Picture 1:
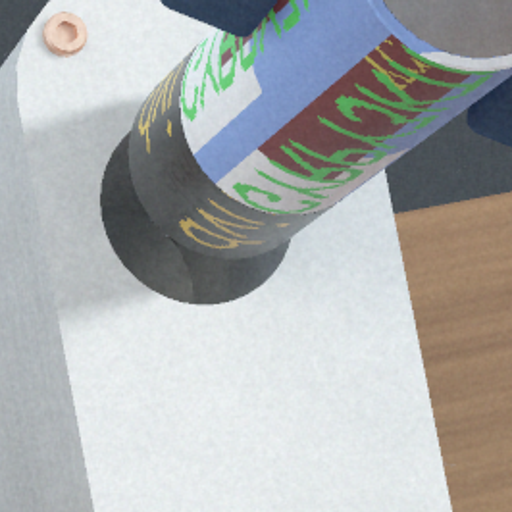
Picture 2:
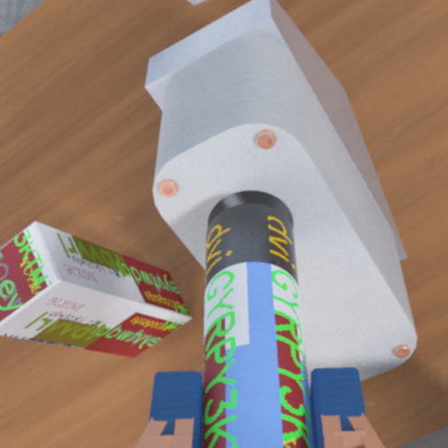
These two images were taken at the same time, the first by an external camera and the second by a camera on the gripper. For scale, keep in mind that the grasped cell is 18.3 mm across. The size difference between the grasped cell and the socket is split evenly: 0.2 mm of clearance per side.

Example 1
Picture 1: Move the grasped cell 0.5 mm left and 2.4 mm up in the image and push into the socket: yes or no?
No. That move goes the wrong way. Move the grasped cell 0.5 mm left and 2.4 mm down in the image. Then guide it straight in.
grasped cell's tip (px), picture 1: [224, 161]
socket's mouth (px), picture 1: [198, 206]
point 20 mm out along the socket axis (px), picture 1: [258, 148]
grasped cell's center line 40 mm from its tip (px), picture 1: [363, 41]
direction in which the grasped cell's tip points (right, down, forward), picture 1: [-0.30, 0.12, 0.95]
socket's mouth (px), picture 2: [250, 225]
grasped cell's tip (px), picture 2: [249, 237]
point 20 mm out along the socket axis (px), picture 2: [252, 287]
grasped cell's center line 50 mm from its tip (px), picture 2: [257, 431]
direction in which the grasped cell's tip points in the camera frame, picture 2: [-0.03, -0.71, 0.71]
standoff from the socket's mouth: 7.1 mm
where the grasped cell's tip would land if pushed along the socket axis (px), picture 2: [249, 216]
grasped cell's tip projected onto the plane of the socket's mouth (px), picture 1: [203, 181]
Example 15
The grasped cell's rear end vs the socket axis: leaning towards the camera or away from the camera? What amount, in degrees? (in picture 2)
away, 1°
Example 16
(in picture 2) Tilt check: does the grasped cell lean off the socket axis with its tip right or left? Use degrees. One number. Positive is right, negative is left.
-1
